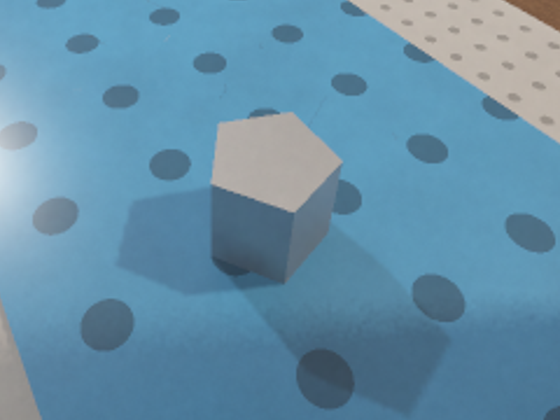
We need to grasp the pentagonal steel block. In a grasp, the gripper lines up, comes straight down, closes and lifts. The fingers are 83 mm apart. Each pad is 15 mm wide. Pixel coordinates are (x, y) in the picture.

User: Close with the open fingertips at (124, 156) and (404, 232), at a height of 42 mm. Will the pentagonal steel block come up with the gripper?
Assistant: No
